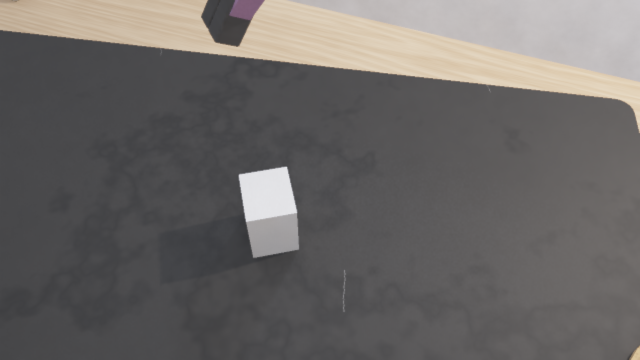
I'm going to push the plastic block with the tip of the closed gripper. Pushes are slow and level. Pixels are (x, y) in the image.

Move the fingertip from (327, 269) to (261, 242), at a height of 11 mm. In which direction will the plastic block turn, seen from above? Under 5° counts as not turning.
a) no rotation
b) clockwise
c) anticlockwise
b
